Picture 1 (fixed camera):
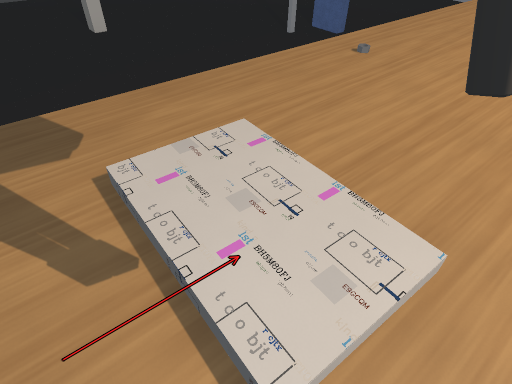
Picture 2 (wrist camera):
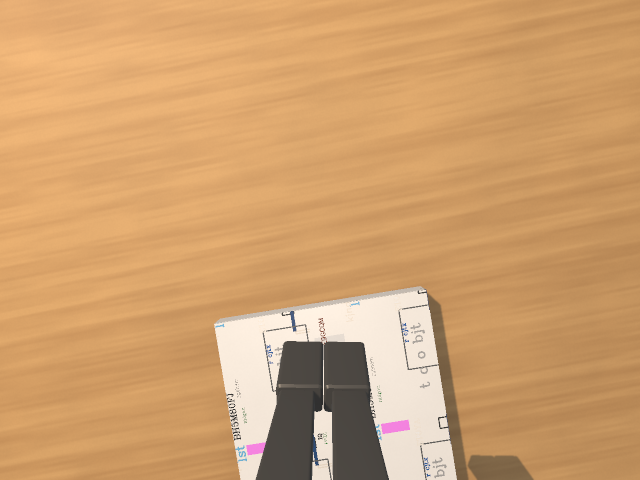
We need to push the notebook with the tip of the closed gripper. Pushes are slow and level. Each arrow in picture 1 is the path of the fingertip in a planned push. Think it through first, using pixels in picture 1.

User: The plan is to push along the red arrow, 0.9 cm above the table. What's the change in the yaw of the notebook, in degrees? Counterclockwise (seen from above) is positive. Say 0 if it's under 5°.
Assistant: Center of mass: (253, 214)
Path: (63, 359) to (238, 256)
Looking along the push, its line passes 1.9 cm right of the center of mass.
Pushing on the right turns it counterclockwise.
Answer: 12
